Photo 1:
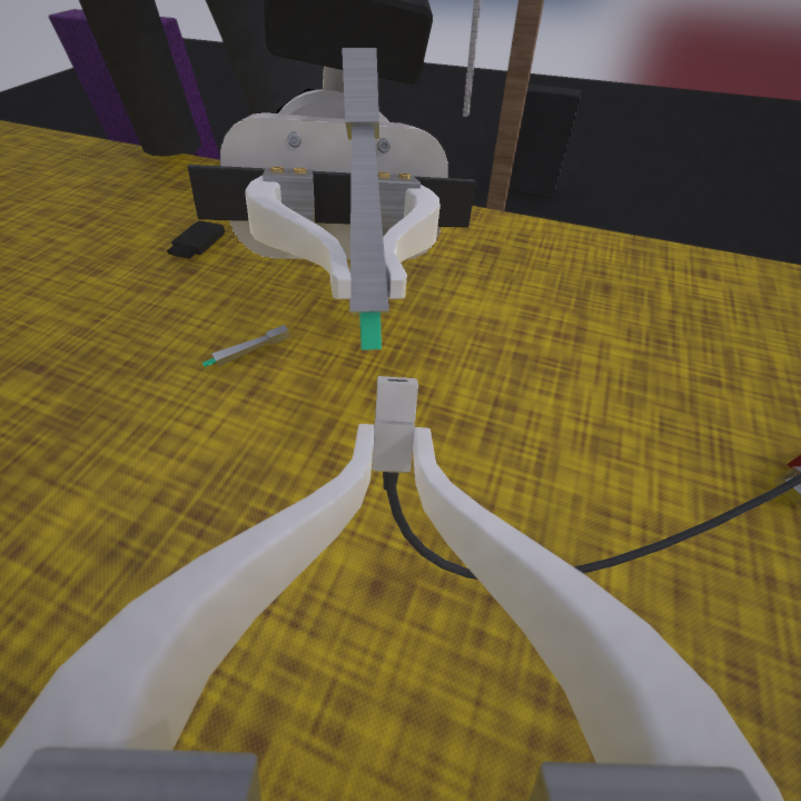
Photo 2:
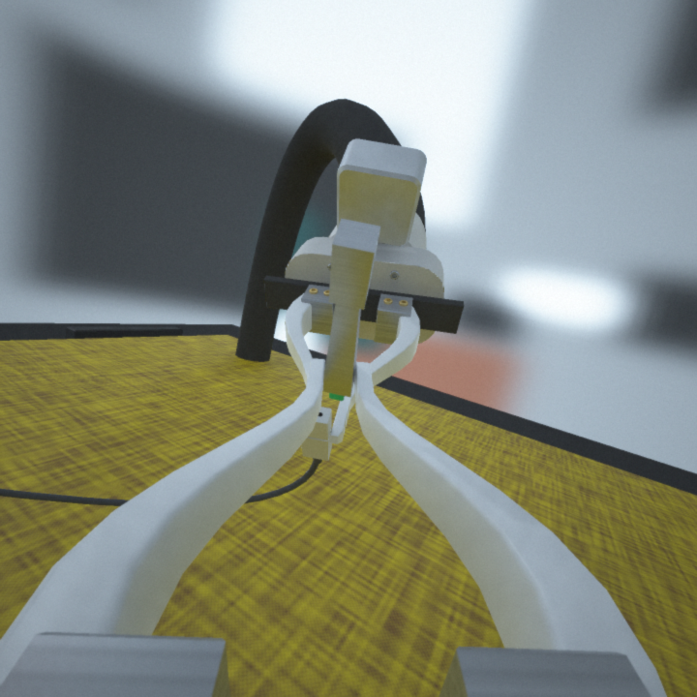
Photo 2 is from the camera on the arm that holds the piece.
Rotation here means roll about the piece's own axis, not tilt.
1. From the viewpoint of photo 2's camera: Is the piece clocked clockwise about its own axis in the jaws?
yes
